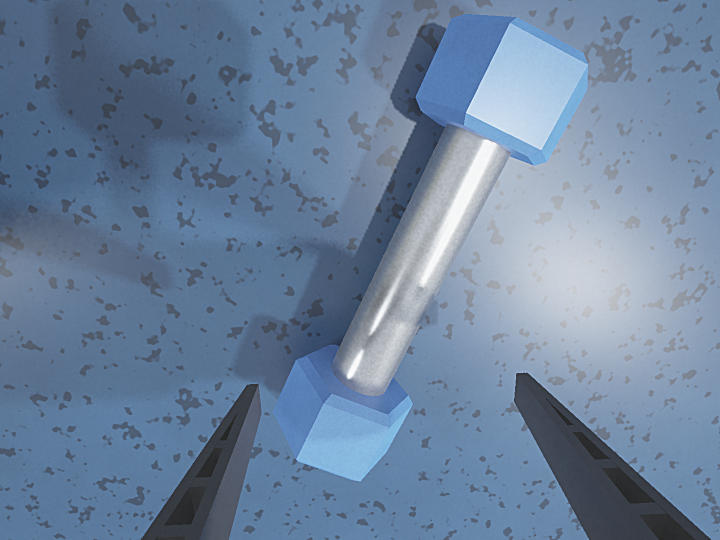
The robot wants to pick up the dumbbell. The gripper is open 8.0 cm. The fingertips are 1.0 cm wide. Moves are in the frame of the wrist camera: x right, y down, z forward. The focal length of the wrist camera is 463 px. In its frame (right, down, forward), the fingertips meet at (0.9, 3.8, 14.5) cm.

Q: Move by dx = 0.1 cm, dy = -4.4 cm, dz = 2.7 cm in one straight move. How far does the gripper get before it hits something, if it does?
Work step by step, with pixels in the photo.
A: Path of the gripper's tip: (388, 392) to (387, 256)
Height above the table: 5.9 cm to 2.0 cm
Nothing is in the way.
Answer: All the way

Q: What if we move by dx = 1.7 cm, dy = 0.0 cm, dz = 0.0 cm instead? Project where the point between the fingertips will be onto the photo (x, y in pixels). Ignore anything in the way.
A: (442, 392)

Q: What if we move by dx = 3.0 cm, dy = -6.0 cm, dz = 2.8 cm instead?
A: (464, 212)

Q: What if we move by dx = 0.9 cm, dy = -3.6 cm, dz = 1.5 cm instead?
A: (412, 276)

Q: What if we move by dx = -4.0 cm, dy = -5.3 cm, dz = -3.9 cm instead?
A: (224, 207)

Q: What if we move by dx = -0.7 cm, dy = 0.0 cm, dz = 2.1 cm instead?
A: (364, 377)

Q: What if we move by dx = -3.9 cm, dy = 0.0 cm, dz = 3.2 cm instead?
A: (280, 370)

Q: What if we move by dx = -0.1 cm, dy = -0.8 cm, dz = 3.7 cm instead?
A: (379, 347)
